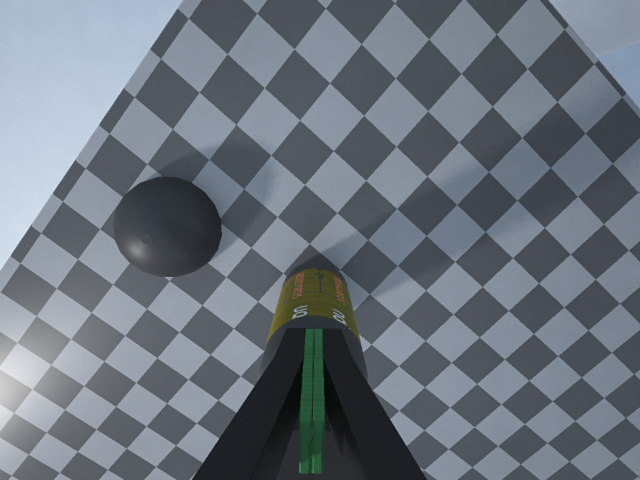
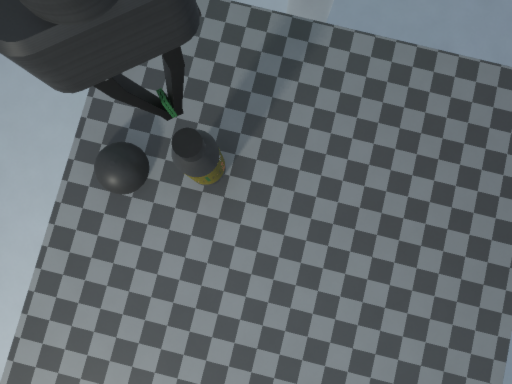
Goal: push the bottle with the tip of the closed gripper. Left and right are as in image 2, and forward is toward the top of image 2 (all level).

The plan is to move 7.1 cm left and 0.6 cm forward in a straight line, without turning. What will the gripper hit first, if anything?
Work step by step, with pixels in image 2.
Path of the gripper's tip: (172, 110) to (97, 104)
Height above the table: 12.8 cm to 12.8 cm
Nothing is in the way.
Answer: Nothing
